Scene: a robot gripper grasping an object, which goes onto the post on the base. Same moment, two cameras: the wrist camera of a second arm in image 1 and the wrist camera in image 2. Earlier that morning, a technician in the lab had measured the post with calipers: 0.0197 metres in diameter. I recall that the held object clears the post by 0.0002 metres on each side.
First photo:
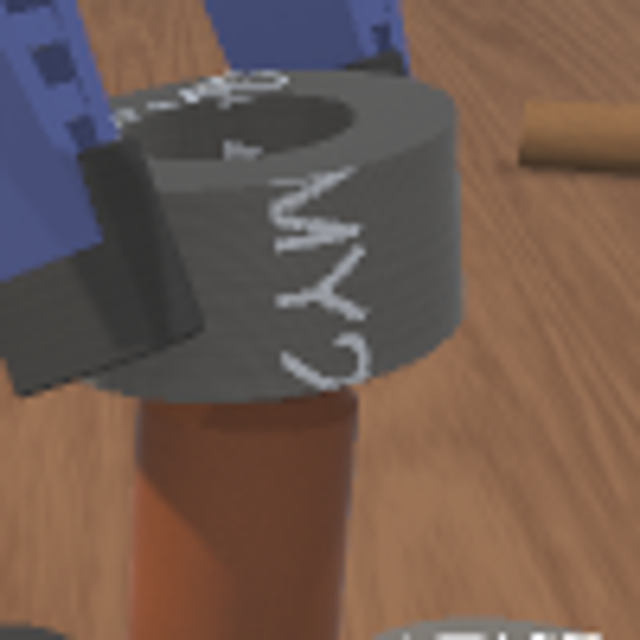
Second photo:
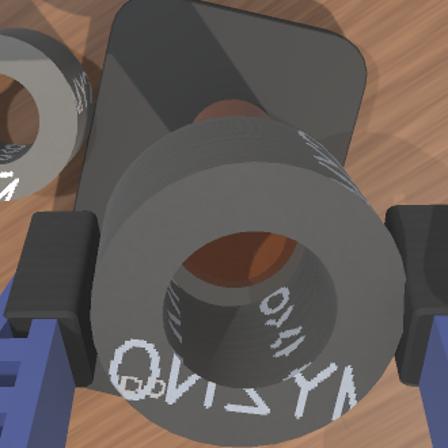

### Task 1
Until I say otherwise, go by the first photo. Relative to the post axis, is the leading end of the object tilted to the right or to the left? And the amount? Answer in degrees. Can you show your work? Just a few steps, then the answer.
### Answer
Leading end at (251, 326)
10 mm back along its center line: (243, 216)
If it were straight, that would be at (258, 214)
The difference has a component of 15.1 px to the left
At about 11.72 px/mm, that's 15.1 / 11.72 = 1.3 mm
Its back end leans asin(1.3 / 10) = 7° that way, so its leading end points to the right
Final answer: 7° right
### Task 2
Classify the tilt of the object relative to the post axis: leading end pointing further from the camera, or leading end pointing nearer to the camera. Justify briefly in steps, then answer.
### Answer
Leading end at (251, 326)
10 mm back along its center line: (243, 216)
If it were straight, that would be at (258, 214)
The difference has a component of 1.5 px nearer to the camera
At about 2.89 px/mm, that's 1.5 / 2.89 = 0.5 mm
Its back end leans asin(0.5 / 10) = 3° that way, so its leading end points further from the camera
Final answer: Further
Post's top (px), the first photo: (249, 374)
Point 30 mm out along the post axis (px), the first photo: (271, 31)
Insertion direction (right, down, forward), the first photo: [0.00, 0.91, 0.41]
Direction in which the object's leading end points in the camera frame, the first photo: [0.13, 0.89, 0.44]
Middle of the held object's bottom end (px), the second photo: (233, 241)
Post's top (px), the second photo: (232, 229)
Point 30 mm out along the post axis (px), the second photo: (232, 333)
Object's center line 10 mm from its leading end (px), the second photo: (242, 277)
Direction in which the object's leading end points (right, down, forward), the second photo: [-0.05, -0.24, 0.97]
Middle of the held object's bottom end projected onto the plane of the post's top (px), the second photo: (233, 229)
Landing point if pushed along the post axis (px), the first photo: (248, 375)
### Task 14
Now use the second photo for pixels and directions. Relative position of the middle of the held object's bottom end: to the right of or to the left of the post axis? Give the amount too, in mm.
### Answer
0.1 mm right
